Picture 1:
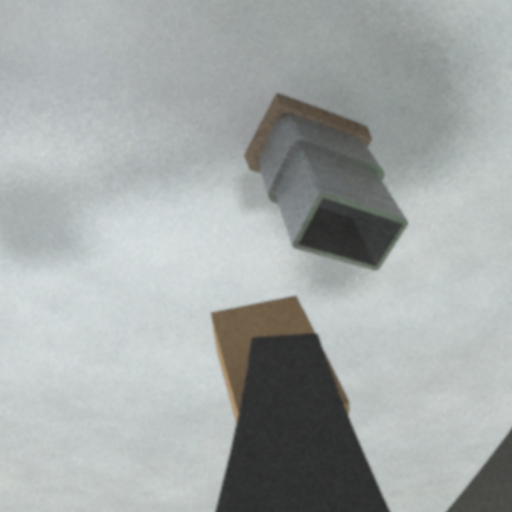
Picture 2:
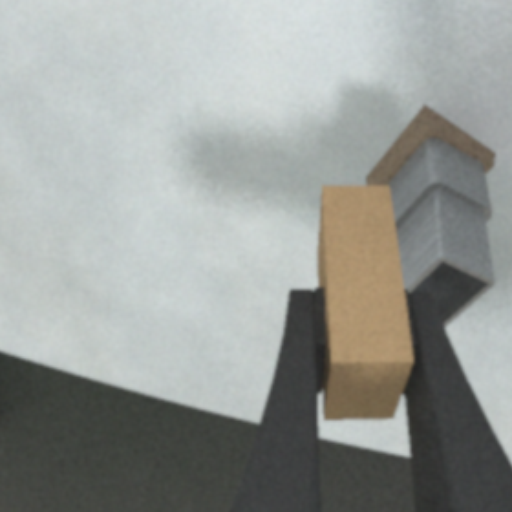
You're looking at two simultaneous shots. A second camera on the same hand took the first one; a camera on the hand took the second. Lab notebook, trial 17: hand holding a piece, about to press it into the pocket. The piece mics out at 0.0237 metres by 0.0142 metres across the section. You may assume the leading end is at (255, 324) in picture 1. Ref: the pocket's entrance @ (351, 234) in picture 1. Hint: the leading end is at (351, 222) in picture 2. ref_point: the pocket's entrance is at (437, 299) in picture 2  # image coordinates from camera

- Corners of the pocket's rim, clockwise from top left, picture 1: (322, 197), (403, 224), (376, 266), (297, 244)
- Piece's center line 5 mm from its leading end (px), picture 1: (259, 335)
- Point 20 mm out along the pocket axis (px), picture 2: (439, 364)
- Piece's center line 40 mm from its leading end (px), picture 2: (364, 384)
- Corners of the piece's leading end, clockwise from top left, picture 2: (322, 184), (389, 185), (376, 256), (316, 256)
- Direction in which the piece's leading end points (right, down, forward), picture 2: [-0.02, -0.78, 0.63]
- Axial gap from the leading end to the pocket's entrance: 2.9 mm
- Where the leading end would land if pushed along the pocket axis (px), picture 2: (351, 214)
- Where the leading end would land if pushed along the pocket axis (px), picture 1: (254, 317)
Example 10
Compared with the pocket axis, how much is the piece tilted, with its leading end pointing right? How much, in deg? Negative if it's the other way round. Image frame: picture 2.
-5.9
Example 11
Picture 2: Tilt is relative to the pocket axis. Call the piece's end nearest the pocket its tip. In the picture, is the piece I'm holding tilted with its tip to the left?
Yes
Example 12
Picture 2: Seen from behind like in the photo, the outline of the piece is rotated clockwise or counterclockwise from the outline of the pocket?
counterclockwise
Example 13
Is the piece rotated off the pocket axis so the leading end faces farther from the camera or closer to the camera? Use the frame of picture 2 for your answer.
Closer
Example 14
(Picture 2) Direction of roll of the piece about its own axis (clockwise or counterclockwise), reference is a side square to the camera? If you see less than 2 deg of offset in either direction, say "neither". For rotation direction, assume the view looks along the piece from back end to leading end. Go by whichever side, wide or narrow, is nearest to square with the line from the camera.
Clockwise
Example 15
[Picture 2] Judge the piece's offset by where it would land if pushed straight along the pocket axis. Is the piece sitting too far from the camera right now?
No
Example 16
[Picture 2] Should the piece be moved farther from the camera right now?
Yes
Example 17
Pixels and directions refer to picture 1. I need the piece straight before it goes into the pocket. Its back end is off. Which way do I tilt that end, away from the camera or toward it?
Away from the camera.
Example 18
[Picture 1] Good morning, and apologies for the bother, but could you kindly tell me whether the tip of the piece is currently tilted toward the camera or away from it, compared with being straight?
Away
